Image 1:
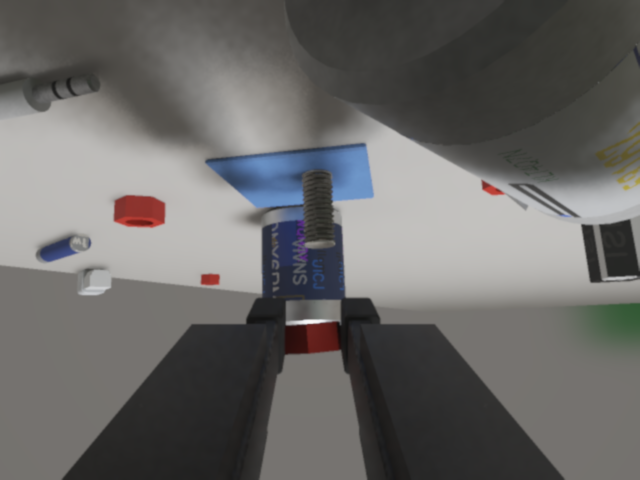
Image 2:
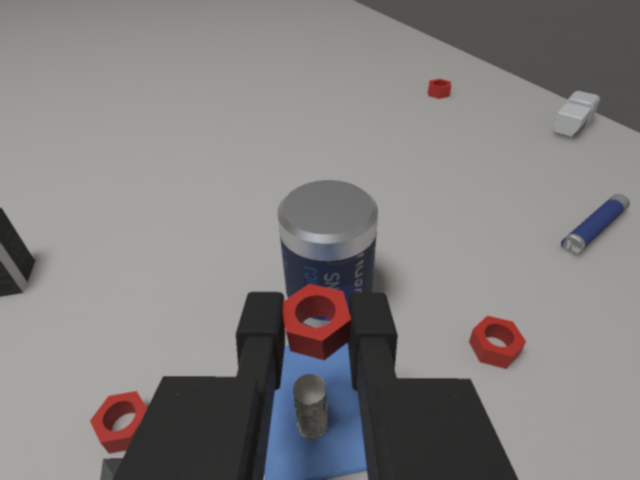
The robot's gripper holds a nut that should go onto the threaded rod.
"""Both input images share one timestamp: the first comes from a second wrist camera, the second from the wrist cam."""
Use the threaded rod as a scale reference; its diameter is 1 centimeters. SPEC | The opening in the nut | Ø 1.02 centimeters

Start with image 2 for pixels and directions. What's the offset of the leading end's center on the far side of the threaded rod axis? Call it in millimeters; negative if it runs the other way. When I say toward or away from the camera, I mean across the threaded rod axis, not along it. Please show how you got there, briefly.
Image 2: leading end at [317, 331], threaded rod at [309, 387]
Image 1: leading end at [312, 323], threaded rod at [319, 245]
Let g be the gap along the axis, d the offset away from image 2's camera, and s the offset to the right in image 2
s ≈ 3.3 mm
In image 2 it looks 13.7 mm out along the axis: 0.5 g + 0.86 d - 0.02 s = 13.7
In image 1 it looks 23.5 mm out along the axis: 0.98 g + 0.18 d + 0.01 s = 23.5
Solving: g = 23.5 mm, d = 2.3 mm
Answer: +2.3

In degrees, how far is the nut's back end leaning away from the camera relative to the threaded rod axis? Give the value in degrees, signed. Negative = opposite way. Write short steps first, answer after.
If it were straight, the nut would be seen about 37° from end-on
It's seen about 37° from end-on
Its back end leans 37 - 37 = 0°
Answer: 0
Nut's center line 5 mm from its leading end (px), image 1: [313, 339]
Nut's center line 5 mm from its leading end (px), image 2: [316, 319]
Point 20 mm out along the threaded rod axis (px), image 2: [306, 347]
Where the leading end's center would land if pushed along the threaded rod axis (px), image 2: [320, 379]
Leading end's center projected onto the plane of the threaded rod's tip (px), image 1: [309, 247]
